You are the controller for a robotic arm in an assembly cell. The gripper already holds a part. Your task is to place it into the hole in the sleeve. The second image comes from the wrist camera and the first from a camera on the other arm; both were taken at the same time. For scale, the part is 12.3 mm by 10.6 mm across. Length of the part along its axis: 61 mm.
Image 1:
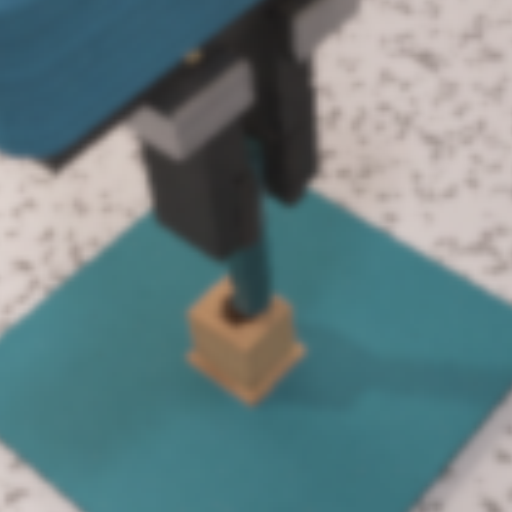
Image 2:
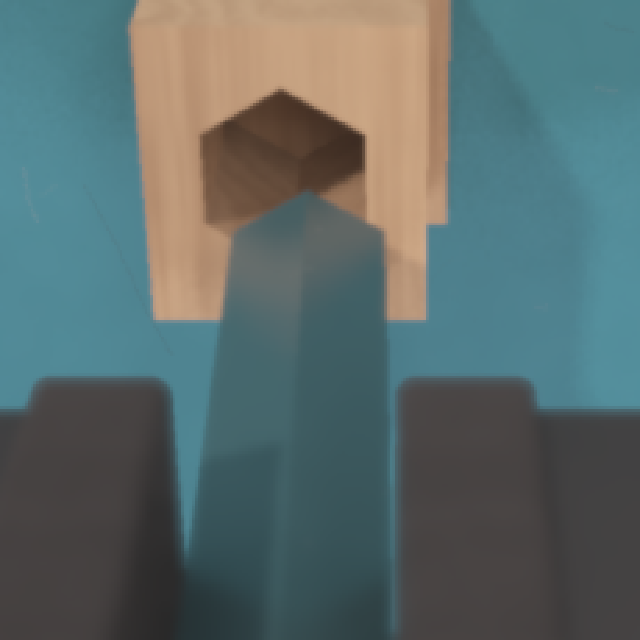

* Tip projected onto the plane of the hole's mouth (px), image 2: (313, 238)
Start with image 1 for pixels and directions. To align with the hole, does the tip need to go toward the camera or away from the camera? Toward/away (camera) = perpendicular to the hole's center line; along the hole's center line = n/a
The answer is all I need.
Away
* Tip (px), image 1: (253, 300)
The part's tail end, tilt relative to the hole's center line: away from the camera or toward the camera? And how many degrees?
1° away
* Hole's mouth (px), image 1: (239, 309)
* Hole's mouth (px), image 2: (284, 180)
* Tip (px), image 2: (310, 272)
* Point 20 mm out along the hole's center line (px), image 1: (232, 265)
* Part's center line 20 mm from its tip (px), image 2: (302, 413)
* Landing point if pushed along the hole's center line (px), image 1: (255, 312)
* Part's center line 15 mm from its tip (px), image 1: (250, 267)
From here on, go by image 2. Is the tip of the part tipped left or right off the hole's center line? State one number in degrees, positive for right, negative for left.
-1
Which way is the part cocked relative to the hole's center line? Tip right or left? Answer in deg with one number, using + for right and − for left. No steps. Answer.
-1
